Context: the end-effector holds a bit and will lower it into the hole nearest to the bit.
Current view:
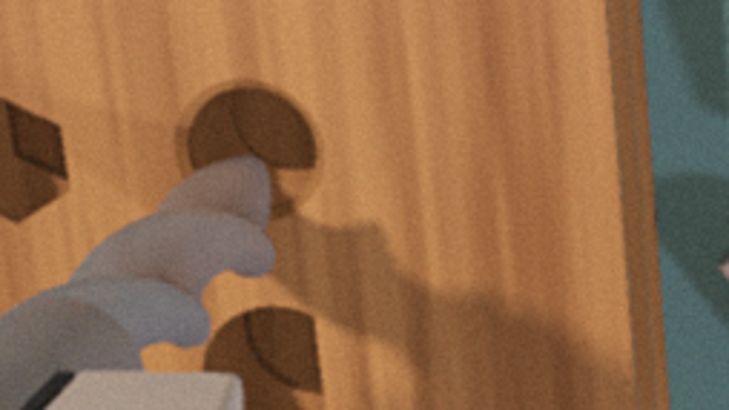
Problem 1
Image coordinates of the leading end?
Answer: x=241, y=212

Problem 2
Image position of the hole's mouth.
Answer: x=249, y=151

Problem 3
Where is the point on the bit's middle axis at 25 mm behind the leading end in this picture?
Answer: x=187, y=261

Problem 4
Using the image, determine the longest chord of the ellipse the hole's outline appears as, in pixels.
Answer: 133

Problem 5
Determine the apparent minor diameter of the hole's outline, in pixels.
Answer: 120

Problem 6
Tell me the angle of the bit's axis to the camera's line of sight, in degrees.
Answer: 15

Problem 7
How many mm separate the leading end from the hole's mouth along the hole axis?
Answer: 1.8 mm

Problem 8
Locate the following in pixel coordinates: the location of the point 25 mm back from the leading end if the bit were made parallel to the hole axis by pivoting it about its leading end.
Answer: x=168, y=285

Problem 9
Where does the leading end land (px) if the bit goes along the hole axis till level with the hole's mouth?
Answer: x=246, y=208

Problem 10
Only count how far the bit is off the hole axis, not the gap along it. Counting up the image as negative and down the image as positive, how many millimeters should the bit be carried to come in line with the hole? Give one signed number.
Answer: -5.8 mm

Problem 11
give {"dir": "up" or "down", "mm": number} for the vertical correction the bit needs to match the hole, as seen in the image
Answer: {"dir": "up", "mm": 5.8}

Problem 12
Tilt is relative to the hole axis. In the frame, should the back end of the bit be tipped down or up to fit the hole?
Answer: down

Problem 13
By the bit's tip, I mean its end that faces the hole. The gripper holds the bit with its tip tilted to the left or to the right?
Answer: The tip is tilted to the left.

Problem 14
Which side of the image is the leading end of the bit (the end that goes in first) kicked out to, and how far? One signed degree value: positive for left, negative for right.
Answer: 4°
